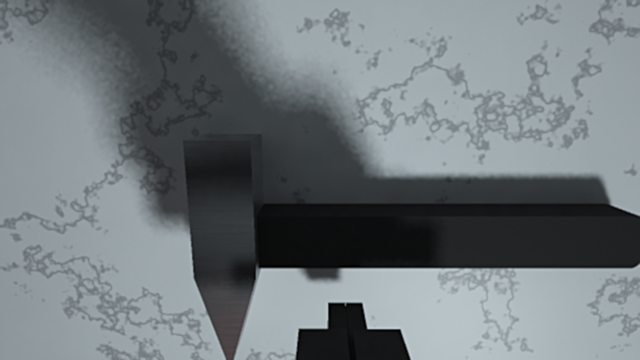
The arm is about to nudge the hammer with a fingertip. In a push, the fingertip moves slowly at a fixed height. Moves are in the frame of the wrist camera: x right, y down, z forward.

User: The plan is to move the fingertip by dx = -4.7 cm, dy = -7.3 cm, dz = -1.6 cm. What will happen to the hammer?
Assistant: It slides, and turns counterclockwise by about 15° (seen from above).
